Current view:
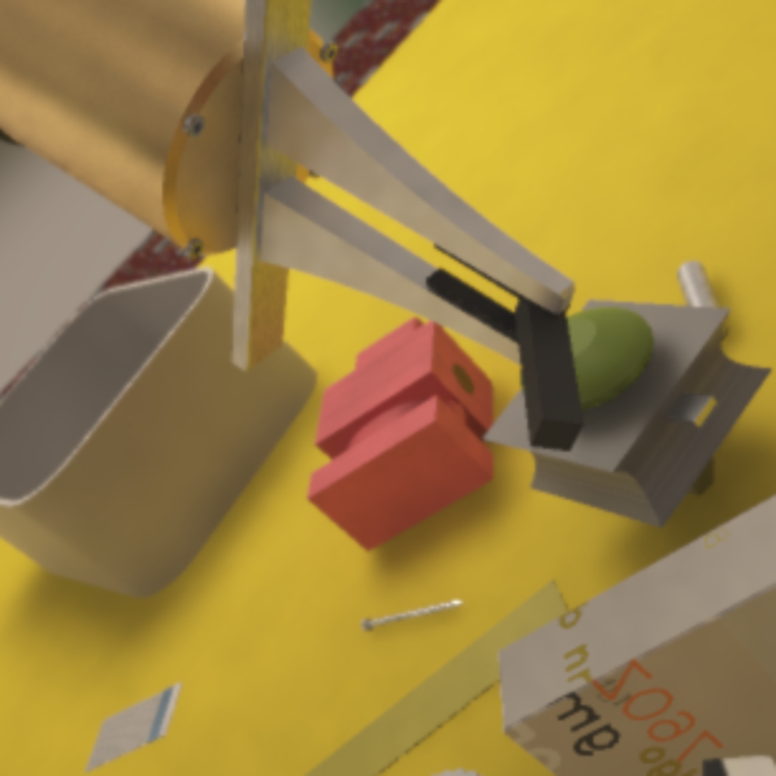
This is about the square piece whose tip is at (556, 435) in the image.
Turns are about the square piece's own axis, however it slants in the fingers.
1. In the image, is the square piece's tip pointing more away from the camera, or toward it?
toward
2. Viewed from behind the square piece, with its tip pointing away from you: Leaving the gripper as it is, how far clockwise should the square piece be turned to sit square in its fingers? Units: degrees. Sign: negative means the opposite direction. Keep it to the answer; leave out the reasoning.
4.1
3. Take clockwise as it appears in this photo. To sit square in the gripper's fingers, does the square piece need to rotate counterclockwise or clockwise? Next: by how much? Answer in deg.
4.1 degrees counterclockwise
